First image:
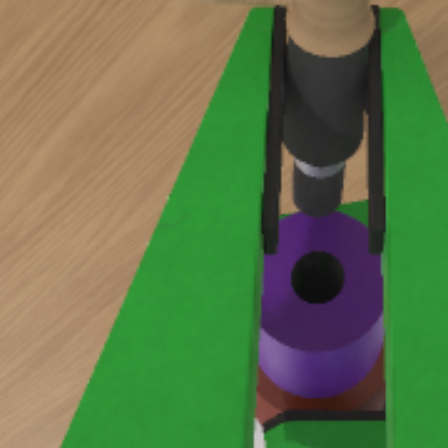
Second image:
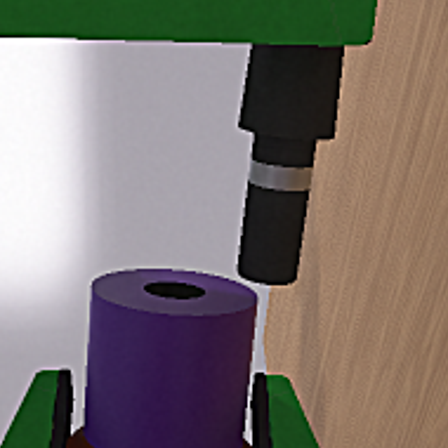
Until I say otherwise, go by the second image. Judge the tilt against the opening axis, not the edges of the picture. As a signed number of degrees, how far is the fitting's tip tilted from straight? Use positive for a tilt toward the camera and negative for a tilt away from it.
-2°
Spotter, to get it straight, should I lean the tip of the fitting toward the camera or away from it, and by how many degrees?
Toward the camera, 2°
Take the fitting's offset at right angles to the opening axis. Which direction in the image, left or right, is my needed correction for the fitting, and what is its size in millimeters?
Left, 7.9 mm
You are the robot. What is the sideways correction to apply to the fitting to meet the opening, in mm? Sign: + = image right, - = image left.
-7.9 mm
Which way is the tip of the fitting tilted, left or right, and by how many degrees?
Left, 2 degrees
